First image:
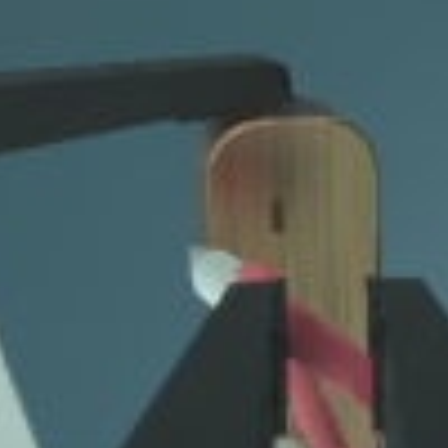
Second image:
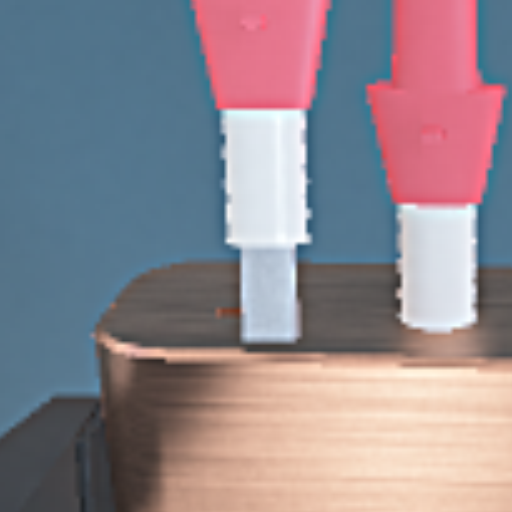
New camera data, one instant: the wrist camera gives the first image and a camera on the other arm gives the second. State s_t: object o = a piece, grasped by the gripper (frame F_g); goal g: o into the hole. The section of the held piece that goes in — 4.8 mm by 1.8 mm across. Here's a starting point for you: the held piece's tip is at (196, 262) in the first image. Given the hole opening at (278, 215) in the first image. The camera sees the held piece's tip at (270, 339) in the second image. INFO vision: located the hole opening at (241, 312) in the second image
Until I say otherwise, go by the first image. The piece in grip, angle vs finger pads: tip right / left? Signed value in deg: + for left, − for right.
22

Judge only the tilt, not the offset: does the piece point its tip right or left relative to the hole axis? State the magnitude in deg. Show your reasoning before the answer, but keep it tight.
Tip at (196, 262)
50 mm back along its center line: (326, 352)
If it were straight, that would be at (231, 370)
The difference has a component of 96.6 px right
At about 8.6 px/mm, that's 96.6 / 8.6 = 11.2 mm
Its rear end leans asin(11.2 / 50) = 13° that way, so its tip points left
So: left, 13°

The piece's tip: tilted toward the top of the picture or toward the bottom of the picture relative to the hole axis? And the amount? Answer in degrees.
down, 1°

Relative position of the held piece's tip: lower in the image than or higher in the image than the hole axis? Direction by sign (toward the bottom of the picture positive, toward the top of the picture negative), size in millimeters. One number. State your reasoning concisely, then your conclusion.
Tip at (196, 262), hole at (278, 215)
Gap along the axis ≈ 2.5 mm
Pushed straight in, it lands at (195, 258)
Its miss has a component of 39.1 px toward the bottom of the picture
Scale that way ≈ 6.55 px/mm
Offset = 39.1 / 6.55 = 6.0 mm
So: 6.0
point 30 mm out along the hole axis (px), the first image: (309, 266)
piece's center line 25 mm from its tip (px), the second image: (262, 61)
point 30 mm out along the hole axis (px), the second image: (219, 8)
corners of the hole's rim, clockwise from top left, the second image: (218, 307), (268, 308), (264, 316), (214, 315)
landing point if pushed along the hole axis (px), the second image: (272, 364)

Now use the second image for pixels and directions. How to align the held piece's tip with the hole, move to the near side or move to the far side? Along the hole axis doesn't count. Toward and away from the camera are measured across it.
far side

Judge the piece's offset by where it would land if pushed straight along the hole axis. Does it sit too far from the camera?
No.
